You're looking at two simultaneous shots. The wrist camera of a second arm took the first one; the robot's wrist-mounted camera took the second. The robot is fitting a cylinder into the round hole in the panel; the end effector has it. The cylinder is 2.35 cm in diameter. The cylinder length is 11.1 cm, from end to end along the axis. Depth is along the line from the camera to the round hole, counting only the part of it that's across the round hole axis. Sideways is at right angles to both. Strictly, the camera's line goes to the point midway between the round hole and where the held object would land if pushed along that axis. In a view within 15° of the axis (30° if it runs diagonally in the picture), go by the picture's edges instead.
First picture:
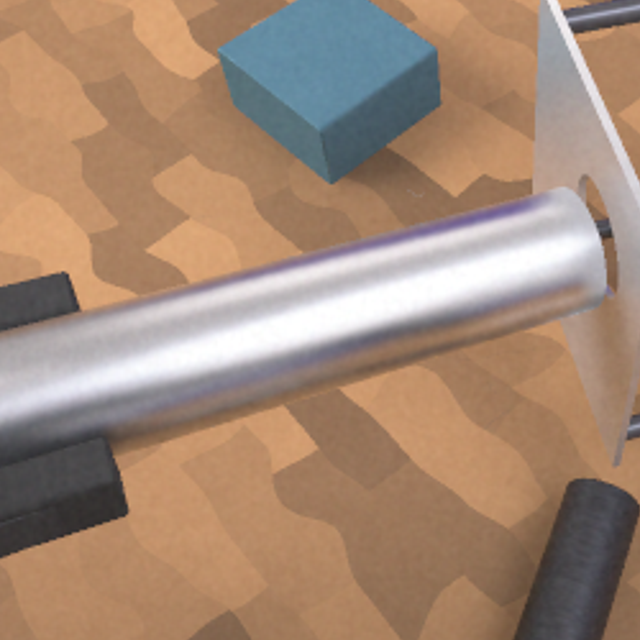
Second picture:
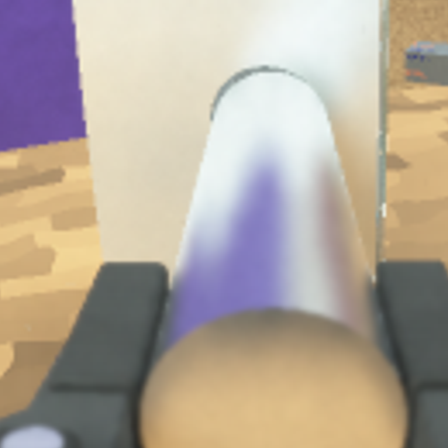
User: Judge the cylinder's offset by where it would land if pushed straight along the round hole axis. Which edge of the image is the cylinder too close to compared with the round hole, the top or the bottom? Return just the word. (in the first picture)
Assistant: bottom
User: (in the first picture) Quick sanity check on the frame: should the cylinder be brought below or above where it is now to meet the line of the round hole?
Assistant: Above
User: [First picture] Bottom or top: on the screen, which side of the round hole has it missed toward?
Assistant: bottom
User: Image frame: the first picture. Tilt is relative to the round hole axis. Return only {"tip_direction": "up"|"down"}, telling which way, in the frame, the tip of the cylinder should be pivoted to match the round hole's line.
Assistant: {"tip_direction": "down"}
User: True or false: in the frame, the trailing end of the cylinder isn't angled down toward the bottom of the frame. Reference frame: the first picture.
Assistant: False
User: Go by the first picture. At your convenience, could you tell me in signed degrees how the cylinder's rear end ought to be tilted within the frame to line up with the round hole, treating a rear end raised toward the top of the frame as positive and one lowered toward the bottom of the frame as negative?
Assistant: +3°
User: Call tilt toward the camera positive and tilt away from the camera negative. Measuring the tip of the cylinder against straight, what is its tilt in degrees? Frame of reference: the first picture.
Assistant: -10°
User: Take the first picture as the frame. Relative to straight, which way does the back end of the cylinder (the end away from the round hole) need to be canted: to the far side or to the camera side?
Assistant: Far side
